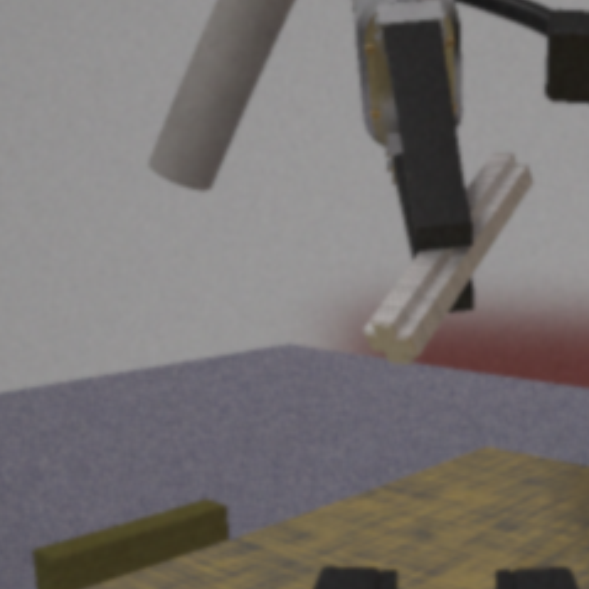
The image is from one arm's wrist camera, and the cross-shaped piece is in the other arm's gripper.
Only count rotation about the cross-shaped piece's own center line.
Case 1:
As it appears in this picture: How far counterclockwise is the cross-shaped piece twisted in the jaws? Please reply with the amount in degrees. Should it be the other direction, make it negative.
16

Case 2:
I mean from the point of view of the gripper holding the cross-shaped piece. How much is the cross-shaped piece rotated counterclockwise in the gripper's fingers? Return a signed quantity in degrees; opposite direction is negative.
-16

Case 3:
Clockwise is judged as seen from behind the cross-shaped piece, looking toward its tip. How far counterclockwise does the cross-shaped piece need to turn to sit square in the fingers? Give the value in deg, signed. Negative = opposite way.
16

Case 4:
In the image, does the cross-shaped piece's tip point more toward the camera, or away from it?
Toward
